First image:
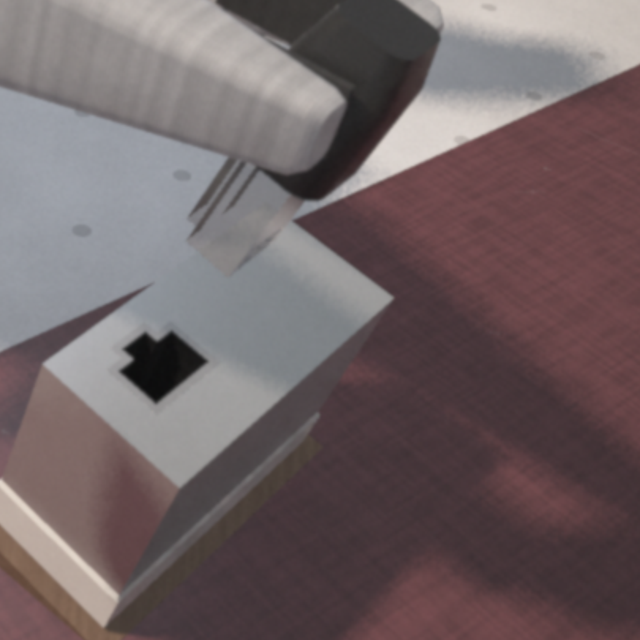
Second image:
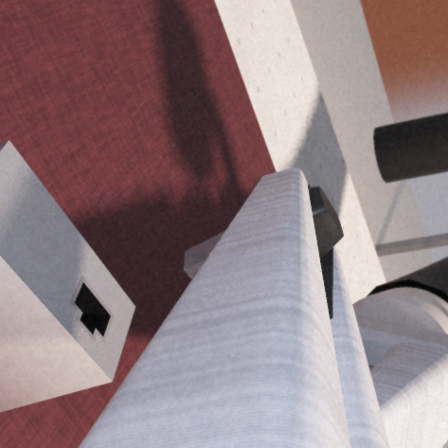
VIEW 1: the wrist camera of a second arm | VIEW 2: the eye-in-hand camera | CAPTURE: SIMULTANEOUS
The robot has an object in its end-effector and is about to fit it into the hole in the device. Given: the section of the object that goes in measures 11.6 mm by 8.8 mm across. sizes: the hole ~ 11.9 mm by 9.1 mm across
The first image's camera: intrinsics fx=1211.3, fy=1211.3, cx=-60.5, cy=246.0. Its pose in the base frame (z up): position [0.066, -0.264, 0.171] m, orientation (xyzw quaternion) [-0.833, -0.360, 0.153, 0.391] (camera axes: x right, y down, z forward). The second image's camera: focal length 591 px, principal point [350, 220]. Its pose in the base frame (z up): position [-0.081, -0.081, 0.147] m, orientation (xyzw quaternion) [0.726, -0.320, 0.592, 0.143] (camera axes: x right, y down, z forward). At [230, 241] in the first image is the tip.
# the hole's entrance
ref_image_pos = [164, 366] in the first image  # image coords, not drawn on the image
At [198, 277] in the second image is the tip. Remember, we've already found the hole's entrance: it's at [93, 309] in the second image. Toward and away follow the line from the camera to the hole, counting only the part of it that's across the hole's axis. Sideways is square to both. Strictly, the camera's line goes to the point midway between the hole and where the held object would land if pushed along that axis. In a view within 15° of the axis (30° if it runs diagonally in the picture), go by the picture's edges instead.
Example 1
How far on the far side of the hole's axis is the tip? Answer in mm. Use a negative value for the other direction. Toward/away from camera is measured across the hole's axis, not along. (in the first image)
-0.3

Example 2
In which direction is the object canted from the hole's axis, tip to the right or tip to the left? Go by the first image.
left

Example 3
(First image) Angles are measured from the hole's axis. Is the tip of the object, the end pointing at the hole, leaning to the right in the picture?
No

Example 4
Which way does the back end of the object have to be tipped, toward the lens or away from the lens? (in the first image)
Toward the lens

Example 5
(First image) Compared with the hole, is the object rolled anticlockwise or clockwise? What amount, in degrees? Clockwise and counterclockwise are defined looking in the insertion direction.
2.9° anticlockwise
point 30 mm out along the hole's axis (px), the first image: [235, 217]
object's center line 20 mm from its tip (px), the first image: [317, 122]
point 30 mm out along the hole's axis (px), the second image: [213, 274]
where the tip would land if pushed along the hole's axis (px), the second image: [94, 307]
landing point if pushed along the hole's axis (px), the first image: [168, 370]
